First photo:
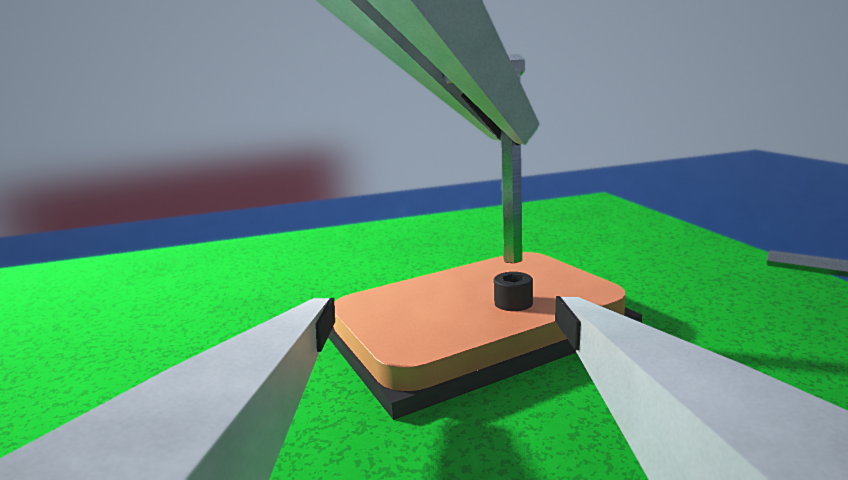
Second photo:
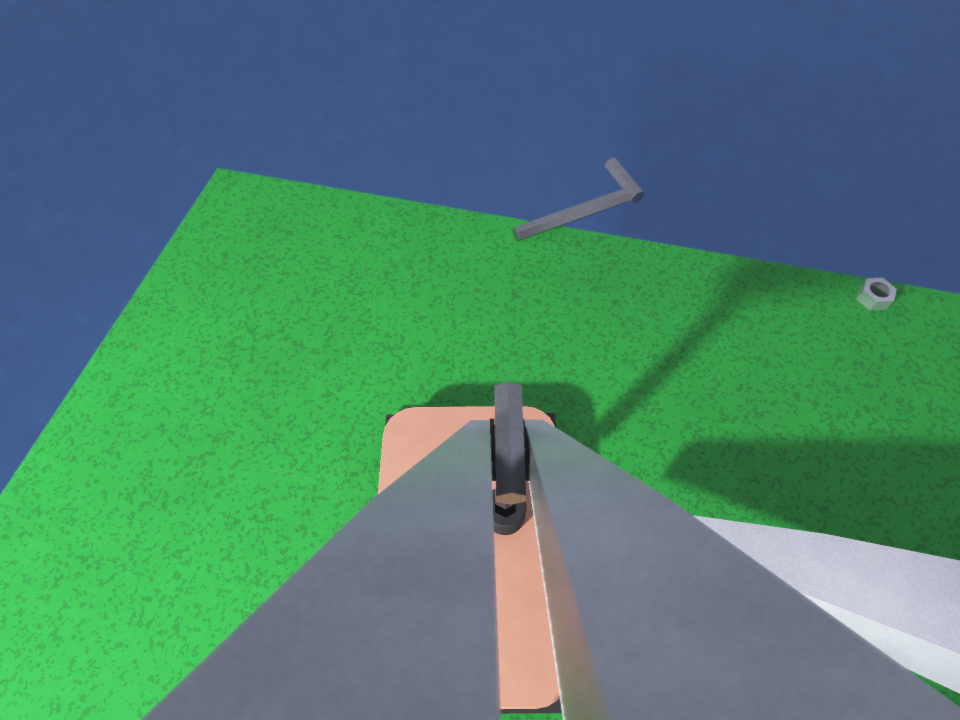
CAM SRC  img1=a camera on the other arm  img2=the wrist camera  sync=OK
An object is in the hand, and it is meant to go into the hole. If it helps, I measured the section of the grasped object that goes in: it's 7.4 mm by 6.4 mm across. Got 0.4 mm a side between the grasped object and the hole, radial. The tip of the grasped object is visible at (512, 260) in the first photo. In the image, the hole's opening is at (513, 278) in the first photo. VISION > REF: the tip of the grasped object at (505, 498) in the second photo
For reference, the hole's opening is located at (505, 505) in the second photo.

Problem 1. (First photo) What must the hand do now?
It's lined up and straight, so slide it straight in.
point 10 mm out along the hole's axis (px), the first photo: (512, 252)
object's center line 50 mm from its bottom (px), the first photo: (510, 118)
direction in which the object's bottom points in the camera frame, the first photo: [0.06, 0.95, 0.30]
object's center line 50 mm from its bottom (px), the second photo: (507, 433)
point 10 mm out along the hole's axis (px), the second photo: (506, 495)
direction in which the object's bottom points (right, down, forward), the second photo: [0.02, 0.53, 0.85]
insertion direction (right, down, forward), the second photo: [0.01, 0.53, 0.85]
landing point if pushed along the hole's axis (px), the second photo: (504, 505)
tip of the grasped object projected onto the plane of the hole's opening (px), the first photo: (513, 277)
